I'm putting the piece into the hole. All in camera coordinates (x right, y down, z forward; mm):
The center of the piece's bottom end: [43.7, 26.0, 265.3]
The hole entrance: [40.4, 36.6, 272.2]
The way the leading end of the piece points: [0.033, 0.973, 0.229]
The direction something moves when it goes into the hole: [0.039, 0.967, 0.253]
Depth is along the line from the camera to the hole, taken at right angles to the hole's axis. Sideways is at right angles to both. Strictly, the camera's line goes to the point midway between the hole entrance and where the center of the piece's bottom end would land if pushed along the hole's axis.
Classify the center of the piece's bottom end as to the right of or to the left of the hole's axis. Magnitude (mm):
4 mm right
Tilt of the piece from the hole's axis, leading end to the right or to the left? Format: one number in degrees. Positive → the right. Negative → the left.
0
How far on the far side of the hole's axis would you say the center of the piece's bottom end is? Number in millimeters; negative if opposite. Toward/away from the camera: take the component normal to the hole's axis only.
-3
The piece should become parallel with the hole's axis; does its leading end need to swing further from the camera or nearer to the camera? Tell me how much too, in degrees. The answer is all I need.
1° further
